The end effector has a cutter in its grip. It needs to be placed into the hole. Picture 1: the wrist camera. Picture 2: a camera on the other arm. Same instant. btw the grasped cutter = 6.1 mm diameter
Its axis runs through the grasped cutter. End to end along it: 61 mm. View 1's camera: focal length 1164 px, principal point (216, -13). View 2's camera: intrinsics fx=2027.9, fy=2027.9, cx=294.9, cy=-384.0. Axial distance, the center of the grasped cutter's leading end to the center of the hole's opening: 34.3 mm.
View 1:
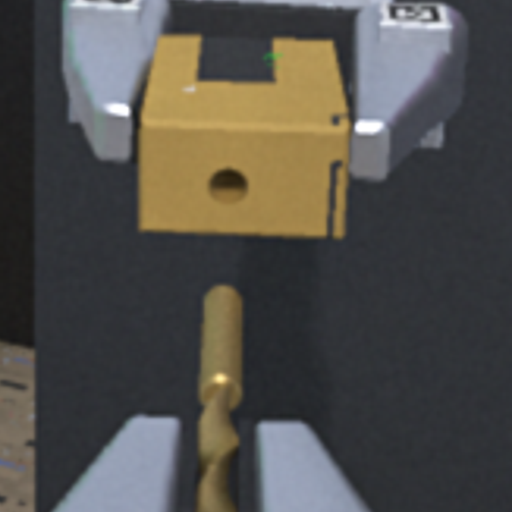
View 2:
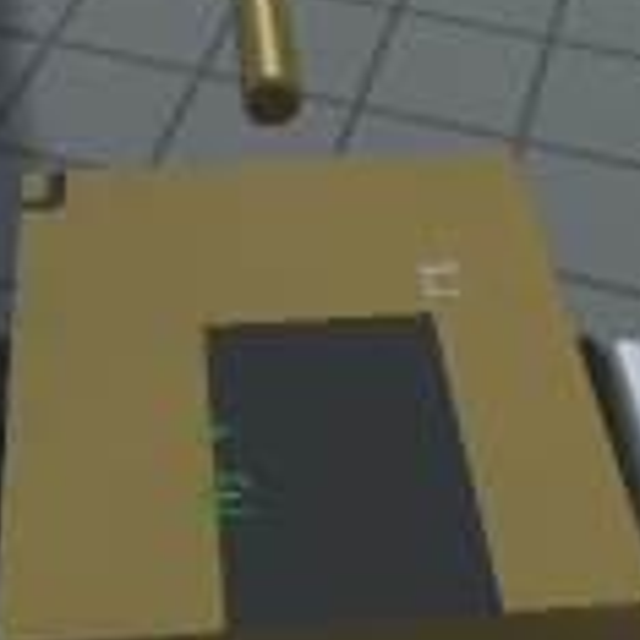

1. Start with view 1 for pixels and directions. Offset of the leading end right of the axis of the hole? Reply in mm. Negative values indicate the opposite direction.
0
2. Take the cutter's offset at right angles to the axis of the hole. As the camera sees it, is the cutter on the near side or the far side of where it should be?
the far side
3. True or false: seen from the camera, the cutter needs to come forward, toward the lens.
True
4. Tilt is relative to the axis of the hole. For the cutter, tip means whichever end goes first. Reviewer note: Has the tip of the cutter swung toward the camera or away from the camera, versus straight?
The tip has swung 3° away from the camera.
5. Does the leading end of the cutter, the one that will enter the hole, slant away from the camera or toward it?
away
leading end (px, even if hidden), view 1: (223, 300)
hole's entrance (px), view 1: (228, 186)
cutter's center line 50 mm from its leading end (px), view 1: (216, 500)
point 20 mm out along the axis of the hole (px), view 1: (226, 237)
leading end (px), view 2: (273, 105)
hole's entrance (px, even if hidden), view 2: (302, 284)
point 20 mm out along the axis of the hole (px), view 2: (282, 151)
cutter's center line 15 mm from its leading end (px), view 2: (262, 24)
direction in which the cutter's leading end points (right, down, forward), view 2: [0.09, 0.36, -0.93]
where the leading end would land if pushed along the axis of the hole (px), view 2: (305, 322)
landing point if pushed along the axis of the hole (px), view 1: (226, 204)
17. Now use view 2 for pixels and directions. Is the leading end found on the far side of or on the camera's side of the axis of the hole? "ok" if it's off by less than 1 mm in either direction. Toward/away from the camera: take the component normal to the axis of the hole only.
far side
